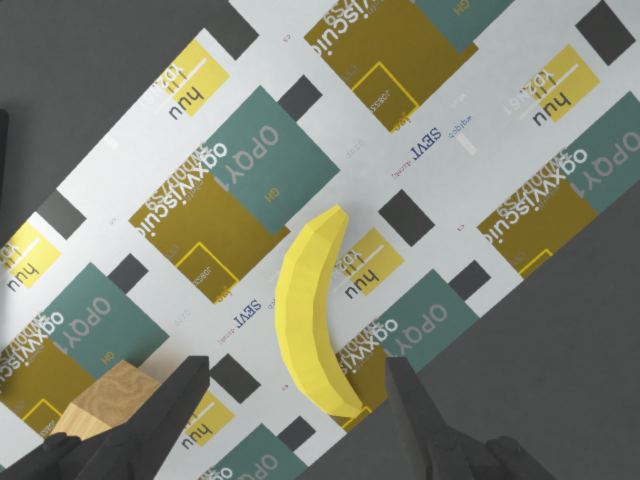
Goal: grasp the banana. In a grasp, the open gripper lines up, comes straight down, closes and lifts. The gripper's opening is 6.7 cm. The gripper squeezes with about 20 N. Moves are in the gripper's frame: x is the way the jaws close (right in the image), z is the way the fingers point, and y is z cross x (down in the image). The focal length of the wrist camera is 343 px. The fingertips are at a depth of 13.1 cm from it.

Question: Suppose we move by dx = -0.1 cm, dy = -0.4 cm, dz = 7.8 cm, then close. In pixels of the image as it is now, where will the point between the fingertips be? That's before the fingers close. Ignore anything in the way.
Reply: [305, 300]

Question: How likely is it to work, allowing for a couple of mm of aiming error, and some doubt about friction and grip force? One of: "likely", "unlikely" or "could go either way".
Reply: unlikely
